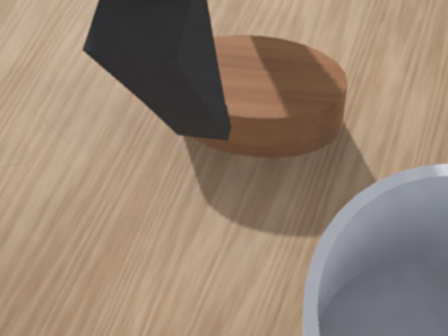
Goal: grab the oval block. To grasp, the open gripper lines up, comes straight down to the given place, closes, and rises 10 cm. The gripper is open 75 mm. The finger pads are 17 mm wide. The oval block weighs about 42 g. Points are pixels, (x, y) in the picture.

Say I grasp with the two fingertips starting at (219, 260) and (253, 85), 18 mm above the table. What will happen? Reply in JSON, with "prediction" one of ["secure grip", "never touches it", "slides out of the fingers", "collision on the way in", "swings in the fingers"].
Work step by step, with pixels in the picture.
Way in: a finger hits the oval block at (271, 65).
Answer: {"prediction": "collision on the way in"}
